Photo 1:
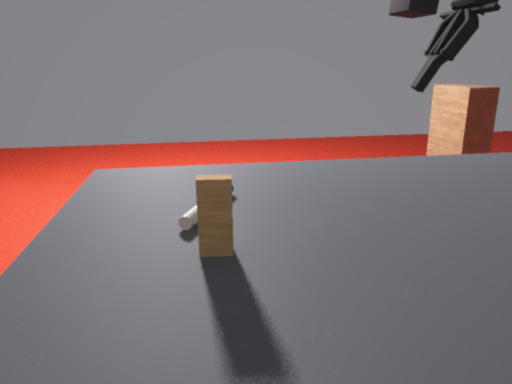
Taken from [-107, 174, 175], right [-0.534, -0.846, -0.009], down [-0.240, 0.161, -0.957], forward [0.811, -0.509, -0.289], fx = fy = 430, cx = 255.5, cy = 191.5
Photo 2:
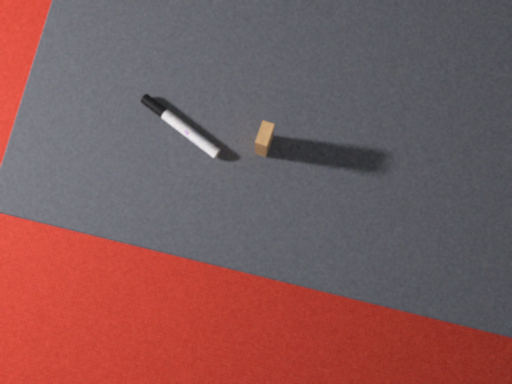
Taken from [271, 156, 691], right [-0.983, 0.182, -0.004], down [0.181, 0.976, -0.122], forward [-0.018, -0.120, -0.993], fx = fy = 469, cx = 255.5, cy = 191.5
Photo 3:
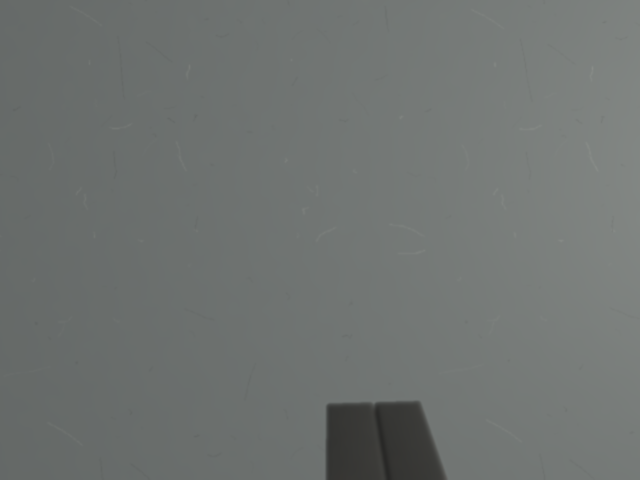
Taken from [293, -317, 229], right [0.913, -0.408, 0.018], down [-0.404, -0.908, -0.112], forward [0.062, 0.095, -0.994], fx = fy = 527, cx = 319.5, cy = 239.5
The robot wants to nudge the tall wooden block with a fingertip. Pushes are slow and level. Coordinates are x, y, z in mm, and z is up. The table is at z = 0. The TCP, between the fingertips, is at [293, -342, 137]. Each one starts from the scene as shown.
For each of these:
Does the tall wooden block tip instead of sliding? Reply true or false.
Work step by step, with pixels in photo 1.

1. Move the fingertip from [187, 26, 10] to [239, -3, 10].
Center of mass: [215, 215]
Path: [219, 266] to [221, 239]
The push is 10 mm up, and the edge of the base is 9 mm past the center of mass.
Tipping takes table friction over about 0.9, and most tables have less.
Answer: false

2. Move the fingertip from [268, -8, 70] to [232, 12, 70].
Center of mass: [215, 215]
Path: [210, 173] to [207, 184]
The push is 70 mm up, and the edge of the base is 9 mm past the center of mass.
Tipping takes table friction over about 0.1, and most tables have more.
Answer: true

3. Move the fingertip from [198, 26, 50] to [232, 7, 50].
Center of mass: [215, 215]
Path: [212, 218] to [214, 204]
The push is 50 mm up, and the edge of the base is 8 mm past the center of mass.
Tipping takes table friction over about 0.2, and most tables have more.
Answer: true

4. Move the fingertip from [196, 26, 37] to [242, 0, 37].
Center of mass: [215, 215]
Path: [213, 234] to [215, 212]
The push is 37 mm up, and the edge of the base is 8 mm past the center of mass.
Tipping takes table friction over about 0.2, and most tables have more.
Answer: true

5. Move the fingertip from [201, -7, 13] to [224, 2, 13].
Center of mass: [215, 215]
Path: [245, 249] to [224, 243]
The push is 13 mm up, and the edge of the base is 10 mm past the center of mass.
Tipping takes table friction over about 0.8, and most tables have less.
Answer: false
